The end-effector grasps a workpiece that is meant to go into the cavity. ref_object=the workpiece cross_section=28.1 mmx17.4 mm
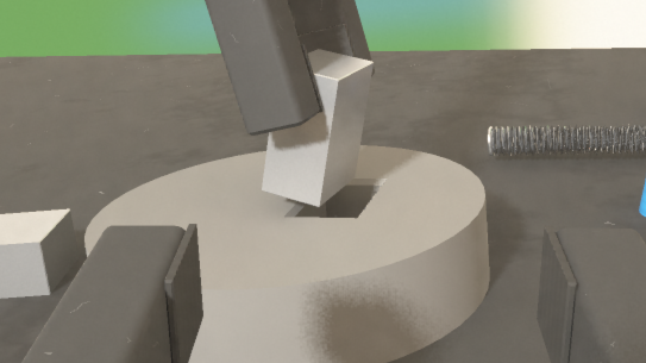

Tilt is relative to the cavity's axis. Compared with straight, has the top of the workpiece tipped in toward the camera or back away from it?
It has tipped 3 degrees in toward the camera.
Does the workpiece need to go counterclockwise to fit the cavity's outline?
Yes
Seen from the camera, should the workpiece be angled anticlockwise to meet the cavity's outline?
Yes
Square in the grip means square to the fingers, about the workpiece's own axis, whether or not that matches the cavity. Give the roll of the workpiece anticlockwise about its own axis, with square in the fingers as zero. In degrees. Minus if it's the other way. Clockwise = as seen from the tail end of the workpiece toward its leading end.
0
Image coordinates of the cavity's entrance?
(337, 196)
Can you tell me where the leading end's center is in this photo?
(309, 184)
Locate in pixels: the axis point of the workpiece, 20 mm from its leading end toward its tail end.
(319, 118)
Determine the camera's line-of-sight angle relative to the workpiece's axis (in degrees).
69
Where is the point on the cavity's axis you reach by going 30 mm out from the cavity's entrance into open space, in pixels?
(327, 95)
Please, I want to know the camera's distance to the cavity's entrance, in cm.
26.1 cm
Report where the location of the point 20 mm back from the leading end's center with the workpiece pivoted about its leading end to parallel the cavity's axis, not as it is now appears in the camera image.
(302, 117)
